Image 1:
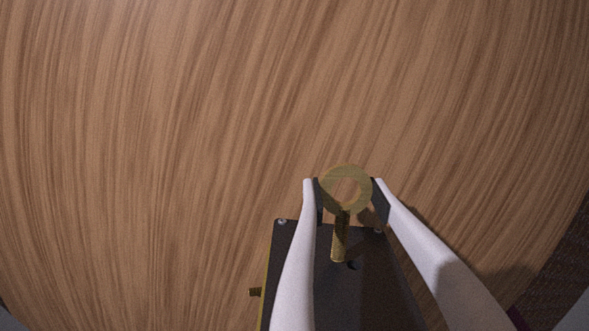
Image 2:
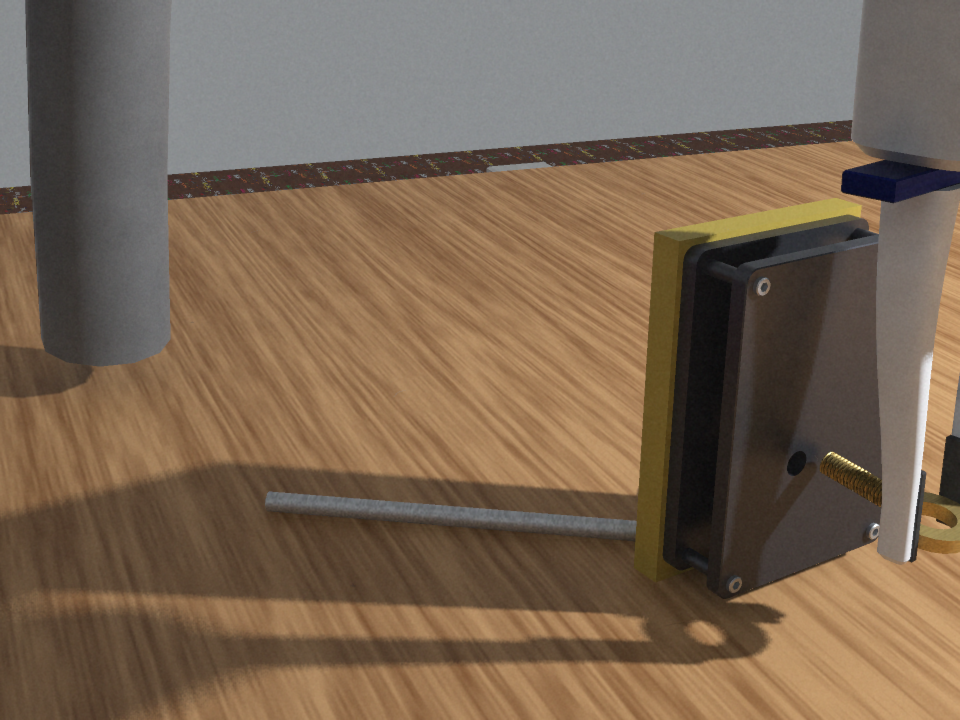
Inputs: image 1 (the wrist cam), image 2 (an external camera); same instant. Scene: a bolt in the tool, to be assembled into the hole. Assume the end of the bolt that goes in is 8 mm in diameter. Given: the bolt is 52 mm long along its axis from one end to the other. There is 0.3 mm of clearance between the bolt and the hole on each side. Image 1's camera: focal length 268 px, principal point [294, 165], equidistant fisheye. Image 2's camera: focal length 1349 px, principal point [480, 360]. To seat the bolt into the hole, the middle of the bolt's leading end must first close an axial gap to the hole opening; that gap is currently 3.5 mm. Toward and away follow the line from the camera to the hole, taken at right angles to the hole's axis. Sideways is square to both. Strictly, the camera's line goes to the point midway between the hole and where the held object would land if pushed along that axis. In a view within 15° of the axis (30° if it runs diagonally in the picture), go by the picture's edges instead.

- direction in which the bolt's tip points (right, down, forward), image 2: [-0.63, -0.41, 0.66]
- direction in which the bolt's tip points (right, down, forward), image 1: [-0.04, 0.97, 0.23]
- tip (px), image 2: [826, 462]
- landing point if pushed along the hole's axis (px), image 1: [336, 263]
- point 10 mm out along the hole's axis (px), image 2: [820, 475]
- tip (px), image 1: [337, 258]
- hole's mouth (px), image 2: [796, 463]
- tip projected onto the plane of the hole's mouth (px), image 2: [818, 458]
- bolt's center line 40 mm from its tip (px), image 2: [933, 523]
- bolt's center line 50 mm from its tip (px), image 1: [347, 168]
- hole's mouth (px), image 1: [353, 265]

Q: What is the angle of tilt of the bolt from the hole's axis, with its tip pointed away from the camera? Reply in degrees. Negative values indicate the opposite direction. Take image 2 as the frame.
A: -9

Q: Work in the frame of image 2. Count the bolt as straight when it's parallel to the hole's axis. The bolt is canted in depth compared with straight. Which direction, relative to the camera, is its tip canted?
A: Toward the camera

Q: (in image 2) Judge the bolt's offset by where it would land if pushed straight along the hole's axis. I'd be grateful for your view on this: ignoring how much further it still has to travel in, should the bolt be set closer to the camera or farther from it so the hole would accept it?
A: closer
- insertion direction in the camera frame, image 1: [-0.13, 0.93, 0.35]
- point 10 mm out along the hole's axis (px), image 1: [358, 251]

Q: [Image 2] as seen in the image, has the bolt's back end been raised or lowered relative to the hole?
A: it's been lowered.

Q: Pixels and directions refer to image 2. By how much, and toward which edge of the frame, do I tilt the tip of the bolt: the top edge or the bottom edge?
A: 3° toward the bottom edge

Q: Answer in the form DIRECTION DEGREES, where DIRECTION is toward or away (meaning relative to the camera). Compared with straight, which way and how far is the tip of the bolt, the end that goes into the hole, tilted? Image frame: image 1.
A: toward 5

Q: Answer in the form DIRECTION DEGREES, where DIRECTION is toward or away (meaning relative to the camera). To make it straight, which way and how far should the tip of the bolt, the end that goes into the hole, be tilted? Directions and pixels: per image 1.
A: away 5
